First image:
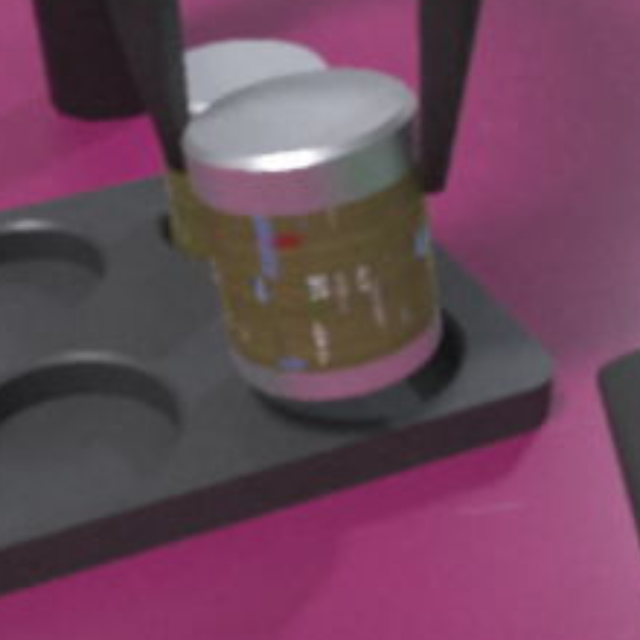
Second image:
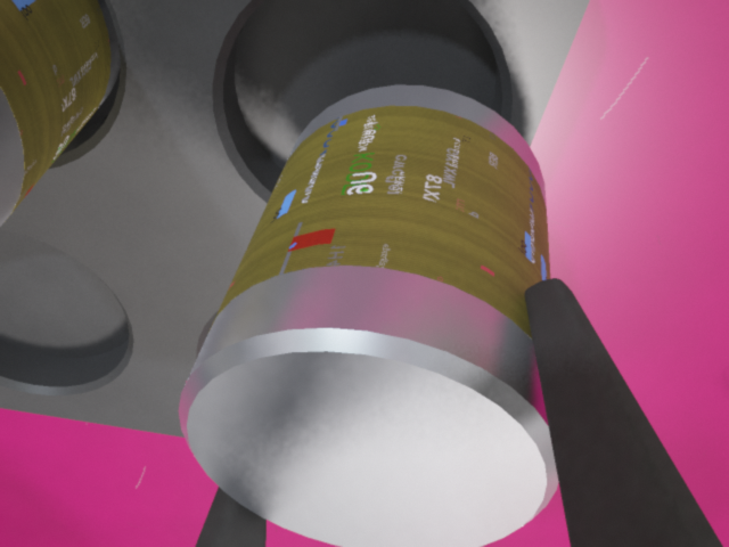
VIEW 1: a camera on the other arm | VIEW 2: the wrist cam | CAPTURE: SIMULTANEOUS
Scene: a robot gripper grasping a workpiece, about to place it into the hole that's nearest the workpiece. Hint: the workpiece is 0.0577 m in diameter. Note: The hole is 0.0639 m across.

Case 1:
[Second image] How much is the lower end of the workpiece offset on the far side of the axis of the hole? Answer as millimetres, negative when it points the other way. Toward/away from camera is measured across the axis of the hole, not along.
13.2
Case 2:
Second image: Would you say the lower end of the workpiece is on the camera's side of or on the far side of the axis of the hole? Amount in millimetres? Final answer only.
far side, 13.2 mm
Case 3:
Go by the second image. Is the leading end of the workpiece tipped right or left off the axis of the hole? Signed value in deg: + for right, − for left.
7
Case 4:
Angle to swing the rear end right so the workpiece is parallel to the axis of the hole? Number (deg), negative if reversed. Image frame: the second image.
7
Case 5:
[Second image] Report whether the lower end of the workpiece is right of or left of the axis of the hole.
right
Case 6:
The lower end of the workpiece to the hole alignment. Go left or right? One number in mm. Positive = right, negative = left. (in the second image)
-12.3
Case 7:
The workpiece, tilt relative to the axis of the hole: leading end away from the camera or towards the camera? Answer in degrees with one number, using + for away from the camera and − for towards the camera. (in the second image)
-4
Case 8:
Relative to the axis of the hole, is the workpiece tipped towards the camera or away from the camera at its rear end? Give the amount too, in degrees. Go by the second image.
away, 4 deg
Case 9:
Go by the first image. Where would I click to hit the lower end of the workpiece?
(336, 343)
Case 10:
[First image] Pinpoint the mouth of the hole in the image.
(351, 345)
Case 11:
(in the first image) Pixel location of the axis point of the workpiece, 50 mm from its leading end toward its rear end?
(307, 178)
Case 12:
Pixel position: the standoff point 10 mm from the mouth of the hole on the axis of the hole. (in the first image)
(350, 317)
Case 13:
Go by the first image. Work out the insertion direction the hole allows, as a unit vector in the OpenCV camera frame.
[0.06, 0.79, 0.61]
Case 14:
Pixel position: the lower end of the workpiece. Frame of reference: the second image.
(412, 200)
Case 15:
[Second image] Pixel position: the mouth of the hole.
(361, 117)
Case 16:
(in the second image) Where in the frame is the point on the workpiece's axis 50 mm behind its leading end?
(379, 375)
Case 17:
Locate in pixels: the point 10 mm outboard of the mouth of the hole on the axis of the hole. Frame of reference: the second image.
(359, 137)
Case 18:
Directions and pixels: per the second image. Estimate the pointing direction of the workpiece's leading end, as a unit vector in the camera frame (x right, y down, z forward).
[0.17, -0.67, 0.72]
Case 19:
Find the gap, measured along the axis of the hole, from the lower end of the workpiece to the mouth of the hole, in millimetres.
13.6 mm
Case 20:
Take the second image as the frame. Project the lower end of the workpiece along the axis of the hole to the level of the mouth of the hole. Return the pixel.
(411, 169)
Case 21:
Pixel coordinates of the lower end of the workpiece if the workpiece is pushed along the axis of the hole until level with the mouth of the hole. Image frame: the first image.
(337, 382)
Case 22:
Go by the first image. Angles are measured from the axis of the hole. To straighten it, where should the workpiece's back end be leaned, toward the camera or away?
It should be leaned toward the camera.
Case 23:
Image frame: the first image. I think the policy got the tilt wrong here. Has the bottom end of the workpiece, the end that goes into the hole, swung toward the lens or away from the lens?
toward
